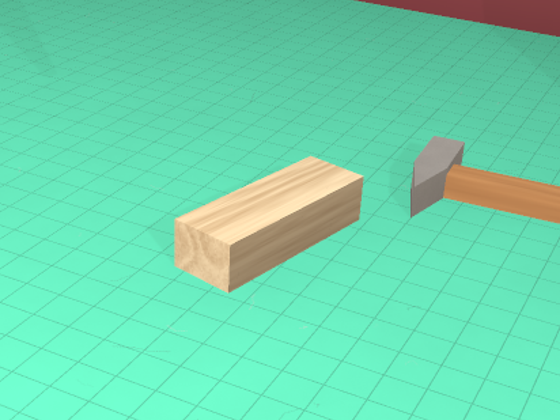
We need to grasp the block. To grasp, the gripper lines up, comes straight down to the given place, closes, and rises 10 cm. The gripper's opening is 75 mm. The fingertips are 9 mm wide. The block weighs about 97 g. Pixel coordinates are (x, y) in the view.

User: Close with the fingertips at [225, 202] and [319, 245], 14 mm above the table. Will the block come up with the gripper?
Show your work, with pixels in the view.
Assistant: Way in: clear.
The fingers overlap it by 17 mm from their tips.
Width at the pads: 41 mm
Once gripped, the pads press on it head-on.
Weight: about 97 g
Center of mass: [272, 219], 3 mm horizontally from the middle of where it's gripped
The pads can hold that.
Answer: Yes.
